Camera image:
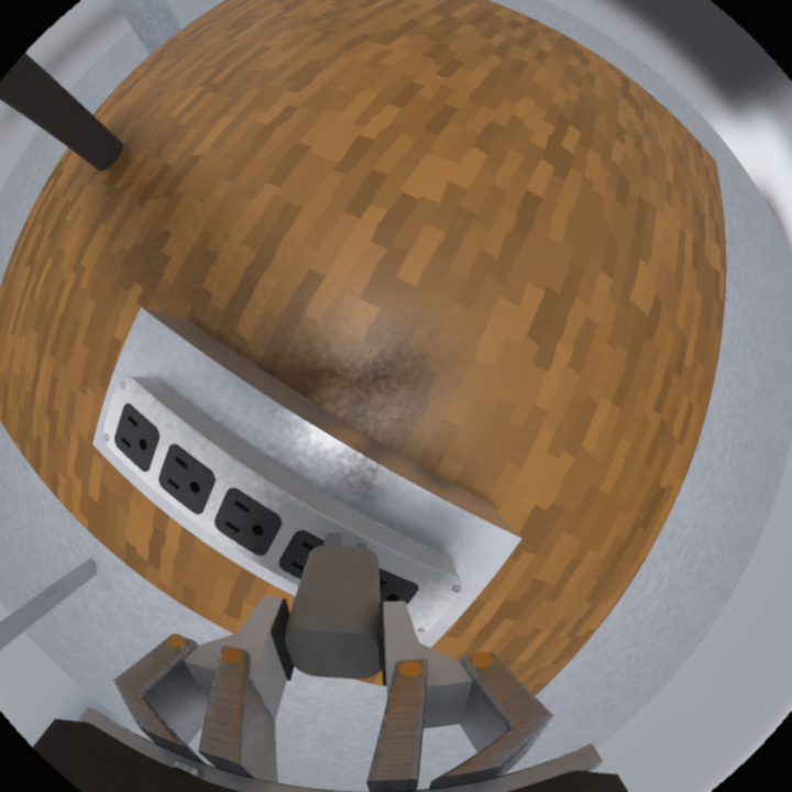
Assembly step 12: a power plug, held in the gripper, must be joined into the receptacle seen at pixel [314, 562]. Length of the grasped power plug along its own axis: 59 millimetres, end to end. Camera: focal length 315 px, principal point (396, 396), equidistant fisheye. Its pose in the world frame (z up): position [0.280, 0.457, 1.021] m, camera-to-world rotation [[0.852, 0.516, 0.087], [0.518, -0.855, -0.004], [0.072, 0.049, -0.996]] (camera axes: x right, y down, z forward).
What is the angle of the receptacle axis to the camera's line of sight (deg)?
34.8
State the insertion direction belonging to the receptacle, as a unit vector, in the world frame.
[0.00, 0.00, -1.00]
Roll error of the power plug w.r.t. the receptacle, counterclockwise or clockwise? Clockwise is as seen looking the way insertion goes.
Counterclockwise
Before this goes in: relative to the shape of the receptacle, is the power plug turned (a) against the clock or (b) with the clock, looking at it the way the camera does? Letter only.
a
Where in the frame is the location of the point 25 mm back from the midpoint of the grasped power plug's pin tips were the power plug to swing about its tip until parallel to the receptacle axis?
(343, 580)
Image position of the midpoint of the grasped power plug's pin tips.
(347, 546)
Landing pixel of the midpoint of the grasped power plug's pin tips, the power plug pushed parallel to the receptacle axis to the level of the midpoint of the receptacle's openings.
(348, 542)
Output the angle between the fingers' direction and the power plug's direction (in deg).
2.7
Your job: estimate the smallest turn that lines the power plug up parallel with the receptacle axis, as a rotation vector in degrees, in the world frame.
[-4, -1, 0]
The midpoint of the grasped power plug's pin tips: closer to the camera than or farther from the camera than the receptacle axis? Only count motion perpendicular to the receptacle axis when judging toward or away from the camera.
Closer
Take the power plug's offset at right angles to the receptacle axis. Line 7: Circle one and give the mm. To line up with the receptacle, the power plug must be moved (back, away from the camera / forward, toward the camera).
Back, away from the camera, 14.8 mm
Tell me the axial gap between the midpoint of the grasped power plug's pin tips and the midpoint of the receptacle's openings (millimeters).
3.3
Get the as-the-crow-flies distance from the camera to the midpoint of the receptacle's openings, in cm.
14.9 cm
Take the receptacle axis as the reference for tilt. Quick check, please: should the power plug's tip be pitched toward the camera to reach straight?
No
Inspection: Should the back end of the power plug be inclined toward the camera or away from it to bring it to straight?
The back end should be inclined 4.1° toward the camera.
